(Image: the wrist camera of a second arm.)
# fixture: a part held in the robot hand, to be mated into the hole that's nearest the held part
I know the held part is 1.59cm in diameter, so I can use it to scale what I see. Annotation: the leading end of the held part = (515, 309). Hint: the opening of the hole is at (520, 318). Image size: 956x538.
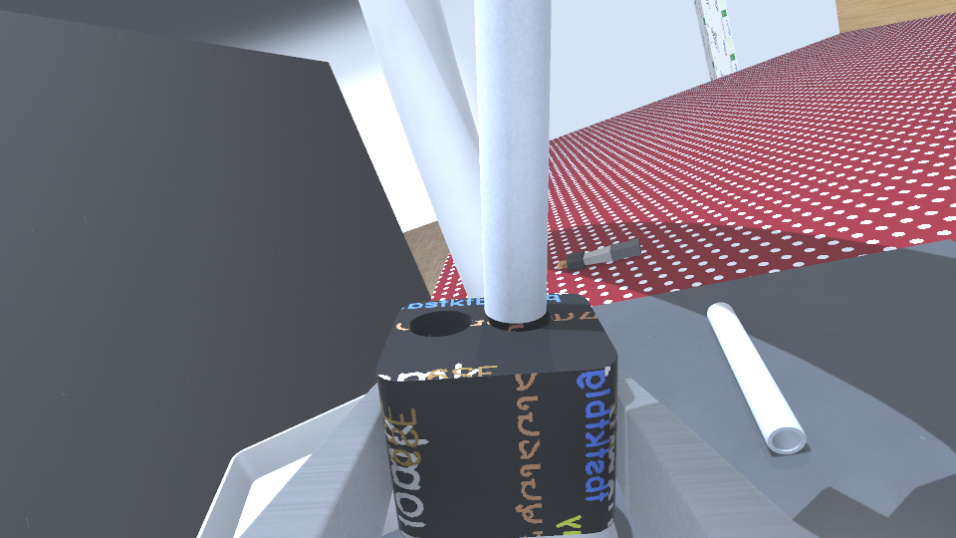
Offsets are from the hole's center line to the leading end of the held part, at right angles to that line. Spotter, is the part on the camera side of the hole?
No
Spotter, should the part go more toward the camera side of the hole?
Yes
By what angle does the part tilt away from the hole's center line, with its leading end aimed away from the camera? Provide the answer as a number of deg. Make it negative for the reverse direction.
3.4
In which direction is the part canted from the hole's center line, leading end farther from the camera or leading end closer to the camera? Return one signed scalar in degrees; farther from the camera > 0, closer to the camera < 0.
3.4
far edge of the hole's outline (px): (519, 306)
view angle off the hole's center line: 66.6°
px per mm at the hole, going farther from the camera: 1.6
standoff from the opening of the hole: 1.6 mm
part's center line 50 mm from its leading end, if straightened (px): (505, 105)
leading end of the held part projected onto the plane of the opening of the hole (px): (515, 314)
